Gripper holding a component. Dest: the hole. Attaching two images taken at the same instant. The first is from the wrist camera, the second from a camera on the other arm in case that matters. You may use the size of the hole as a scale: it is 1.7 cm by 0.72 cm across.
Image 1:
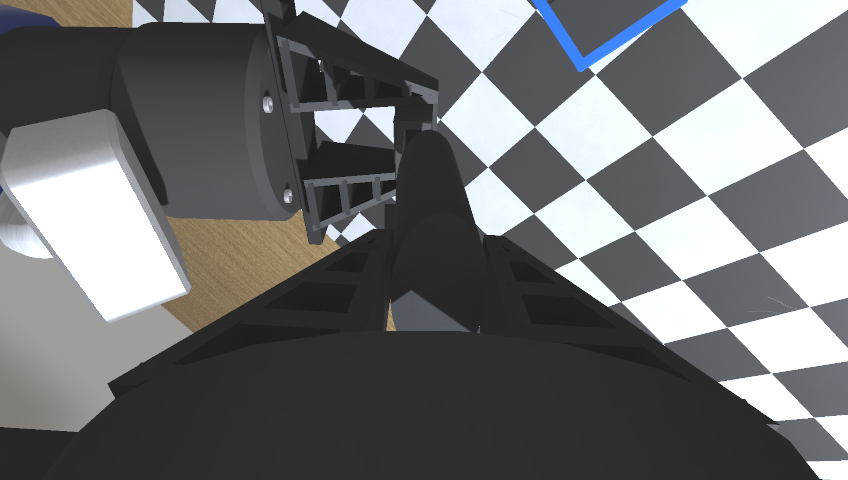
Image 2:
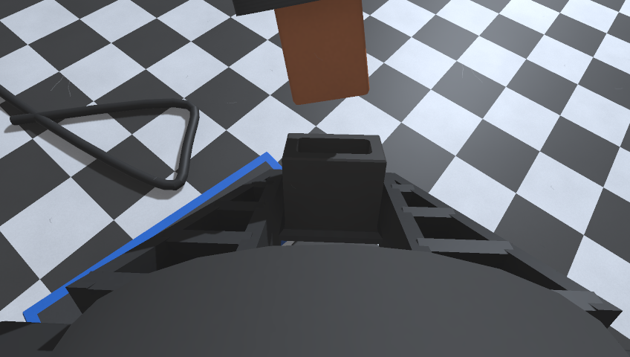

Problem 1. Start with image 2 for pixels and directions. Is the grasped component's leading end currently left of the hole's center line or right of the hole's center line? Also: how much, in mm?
left, 1.0 mm

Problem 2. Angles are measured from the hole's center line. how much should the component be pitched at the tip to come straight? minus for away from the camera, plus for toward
-4°

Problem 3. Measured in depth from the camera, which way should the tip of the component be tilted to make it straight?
Away from the camera

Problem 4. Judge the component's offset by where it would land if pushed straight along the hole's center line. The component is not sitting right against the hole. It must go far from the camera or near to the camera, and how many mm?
Near to the camera, by 4.5 mm.

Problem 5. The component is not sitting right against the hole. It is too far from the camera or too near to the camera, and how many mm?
Too far from the camera, by 4.5 mm.
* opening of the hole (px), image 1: (412, 153)
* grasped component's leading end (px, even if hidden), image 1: (424, 165)
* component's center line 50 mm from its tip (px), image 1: (432, 239)
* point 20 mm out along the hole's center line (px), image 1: (408, 184)
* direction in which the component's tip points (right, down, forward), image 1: [-0.03, -0.48, 0.88]
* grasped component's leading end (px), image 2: (331, 95)
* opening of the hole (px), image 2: (333, 145)
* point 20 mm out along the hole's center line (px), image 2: (338, 54)
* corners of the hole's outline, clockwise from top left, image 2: (298, 137), (369, 139), (372, 154), (295, 152)
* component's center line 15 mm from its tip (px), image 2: (320, 22)
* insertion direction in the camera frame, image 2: [0.00, 0.83, 0.56]
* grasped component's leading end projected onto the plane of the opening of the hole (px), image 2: (329, 136)
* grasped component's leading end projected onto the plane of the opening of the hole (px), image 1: (425, 151)

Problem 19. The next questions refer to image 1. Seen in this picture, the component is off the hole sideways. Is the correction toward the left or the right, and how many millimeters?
Toward the left, 4.4 mm
